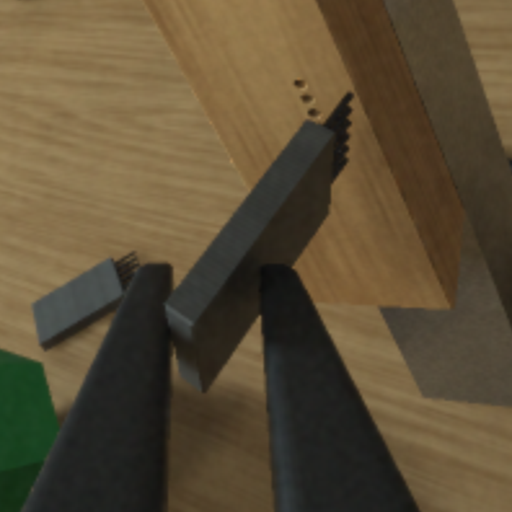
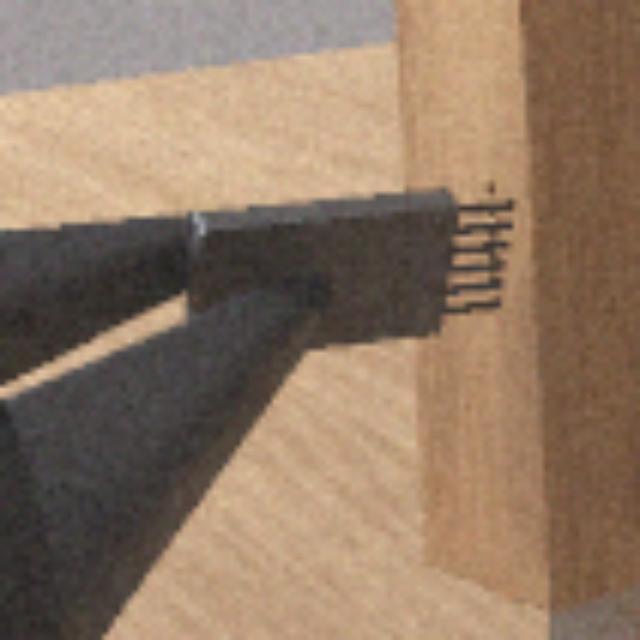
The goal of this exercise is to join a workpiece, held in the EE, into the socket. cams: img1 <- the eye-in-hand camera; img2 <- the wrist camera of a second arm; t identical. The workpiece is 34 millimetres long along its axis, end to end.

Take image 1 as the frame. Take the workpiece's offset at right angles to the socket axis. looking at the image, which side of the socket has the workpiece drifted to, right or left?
right

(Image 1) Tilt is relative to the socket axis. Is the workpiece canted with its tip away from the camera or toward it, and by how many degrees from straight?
Tip toward the camera, 7°

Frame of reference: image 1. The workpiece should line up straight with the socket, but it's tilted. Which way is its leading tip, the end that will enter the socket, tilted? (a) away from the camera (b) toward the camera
b
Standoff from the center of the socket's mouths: 2 mm
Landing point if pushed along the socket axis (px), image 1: [350, 117]

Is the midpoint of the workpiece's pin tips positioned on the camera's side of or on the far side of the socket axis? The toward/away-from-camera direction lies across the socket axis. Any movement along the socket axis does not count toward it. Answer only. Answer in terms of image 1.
Camera's side
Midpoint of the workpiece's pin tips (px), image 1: [347, 128]
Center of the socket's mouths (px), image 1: [317, 121]

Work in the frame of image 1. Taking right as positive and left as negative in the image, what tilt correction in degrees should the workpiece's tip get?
-17°
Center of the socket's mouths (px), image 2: [493, 246]

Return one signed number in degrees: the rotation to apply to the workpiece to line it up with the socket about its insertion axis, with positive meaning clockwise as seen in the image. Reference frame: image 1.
-23

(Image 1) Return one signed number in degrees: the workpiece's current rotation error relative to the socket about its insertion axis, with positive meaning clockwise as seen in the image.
23
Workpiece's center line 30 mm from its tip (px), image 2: [233, 284]
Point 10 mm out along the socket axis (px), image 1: [300, 179]
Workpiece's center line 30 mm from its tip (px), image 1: [209, 318]
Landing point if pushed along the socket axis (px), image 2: [519, 251]
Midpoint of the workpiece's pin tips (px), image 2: [506, 255]
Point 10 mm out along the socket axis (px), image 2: [420, 265]

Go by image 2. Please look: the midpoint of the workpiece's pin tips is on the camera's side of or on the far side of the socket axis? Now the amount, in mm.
Camera's side, 4 mm
